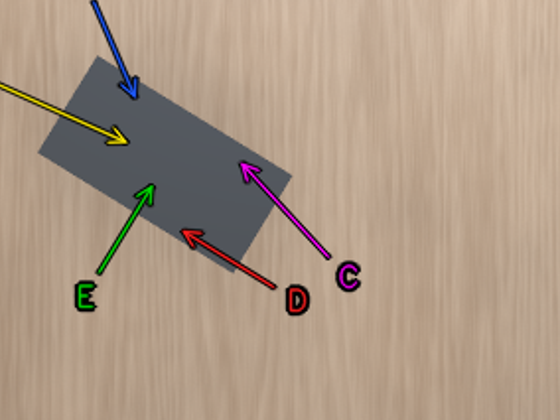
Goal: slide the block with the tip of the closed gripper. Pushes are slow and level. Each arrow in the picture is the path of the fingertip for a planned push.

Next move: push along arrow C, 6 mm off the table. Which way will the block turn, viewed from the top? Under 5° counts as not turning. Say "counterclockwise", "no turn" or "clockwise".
counterclockwise
